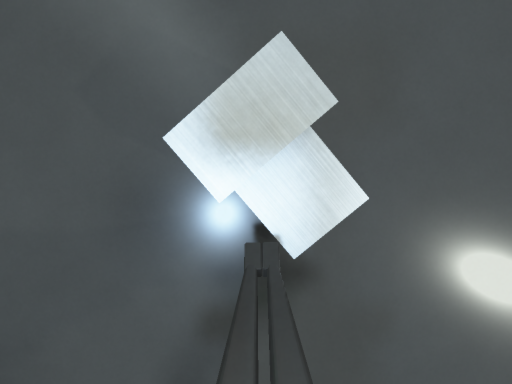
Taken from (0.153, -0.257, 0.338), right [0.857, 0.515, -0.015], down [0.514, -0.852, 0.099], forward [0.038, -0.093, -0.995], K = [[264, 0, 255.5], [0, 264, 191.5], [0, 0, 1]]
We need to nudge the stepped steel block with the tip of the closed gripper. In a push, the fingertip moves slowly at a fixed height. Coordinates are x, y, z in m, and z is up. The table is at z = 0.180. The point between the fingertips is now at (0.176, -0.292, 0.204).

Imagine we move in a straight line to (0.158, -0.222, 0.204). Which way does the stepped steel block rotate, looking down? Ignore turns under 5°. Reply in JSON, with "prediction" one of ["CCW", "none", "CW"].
{"prediction": "CCW"}

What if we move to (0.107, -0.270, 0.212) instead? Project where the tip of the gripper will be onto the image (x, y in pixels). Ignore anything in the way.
(160, 139)
